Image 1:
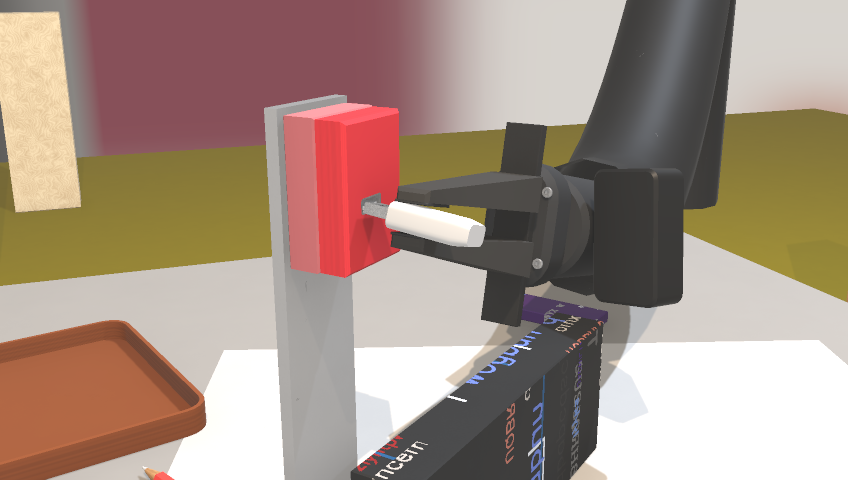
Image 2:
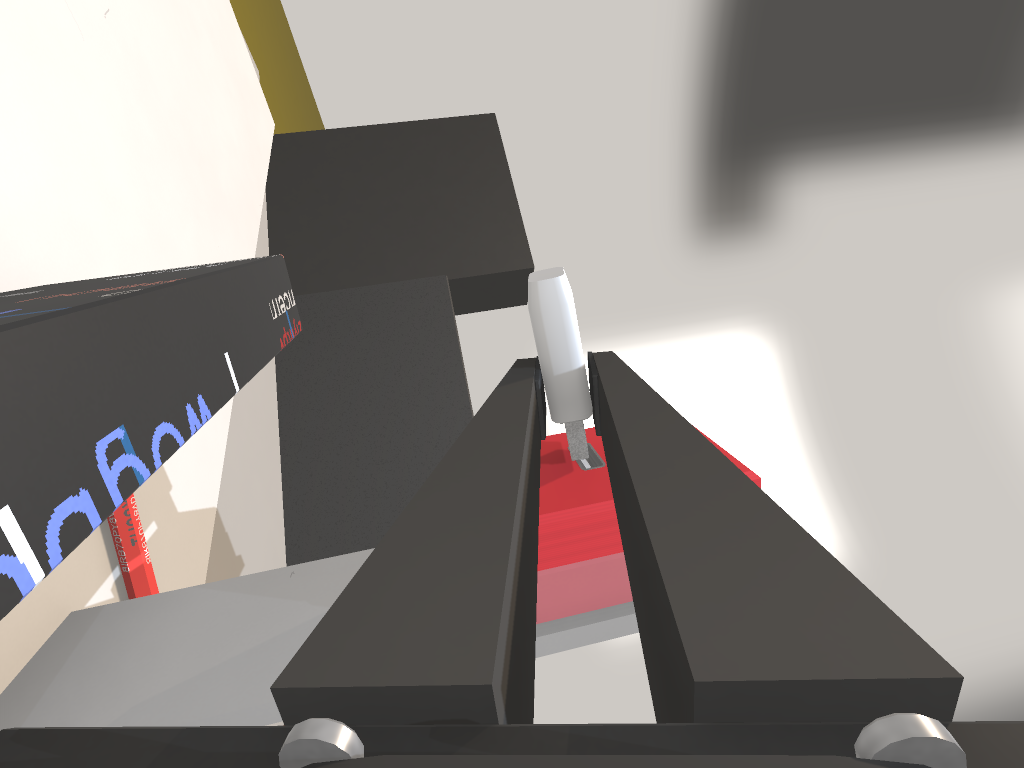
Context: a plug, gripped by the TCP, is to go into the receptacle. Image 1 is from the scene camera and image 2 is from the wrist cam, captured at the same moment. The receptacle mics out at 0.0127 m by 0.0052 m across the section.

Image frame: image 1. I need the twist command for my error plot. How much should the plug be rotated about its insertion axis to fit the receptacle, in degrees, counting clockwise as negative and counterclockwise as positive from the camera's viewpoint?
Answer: 15°
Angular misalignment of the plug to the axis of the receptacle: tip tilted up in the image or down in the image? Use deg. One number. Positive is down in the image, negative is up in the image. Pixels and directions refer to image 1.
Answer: -6
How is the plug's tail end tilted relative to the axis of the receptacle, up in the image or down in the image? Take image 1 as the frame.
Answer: down
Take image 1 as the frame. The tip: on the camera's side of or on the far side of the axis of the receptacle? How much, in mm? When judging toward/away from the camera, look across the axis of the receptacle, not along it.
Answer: camera's side, 1.6 mm
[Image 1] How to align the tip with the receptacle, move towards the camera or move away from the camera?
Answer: away
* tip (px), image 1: (371, 207)
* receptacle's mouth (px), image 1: (371, 203)
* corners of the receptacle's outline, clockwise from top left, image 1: (361, 200), (380, 193), (380, 206), (362, 213)
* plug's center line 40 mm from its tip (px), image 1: (460, 231)
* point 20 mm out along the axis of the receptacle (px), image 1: (414, 210)
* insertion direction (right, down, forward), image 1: [-0.86, -0.14, 0.49]
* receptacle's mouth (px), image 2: (585, 455)
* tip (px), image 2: (579, 448)
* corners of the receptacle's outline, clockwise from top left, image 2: (569, 447), (587, 443), (604, 465), (584, 469)
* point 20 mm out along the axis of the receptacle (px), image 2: (580, 385)
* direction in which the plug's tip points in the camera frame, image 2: [0.21, 0.91, 0.36]
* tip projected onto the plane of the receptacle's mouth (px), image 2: (579, 453)
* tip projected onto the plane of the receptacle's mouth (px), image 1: (368, 207)
